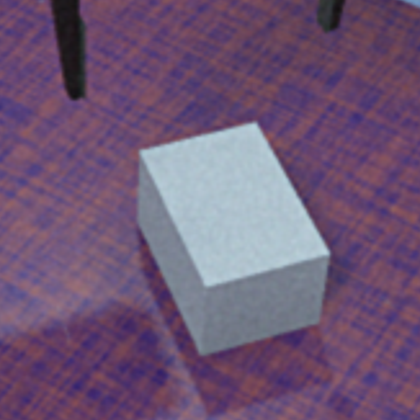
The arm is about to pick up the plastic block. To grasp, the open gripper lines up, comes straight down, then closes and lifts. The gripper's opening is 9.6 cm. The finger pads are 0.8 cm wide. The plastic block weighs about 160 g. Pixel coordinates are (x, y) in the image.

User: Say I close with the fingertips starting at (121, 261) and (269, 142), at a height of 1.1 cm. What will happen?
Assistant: It slips out as the fingers close.
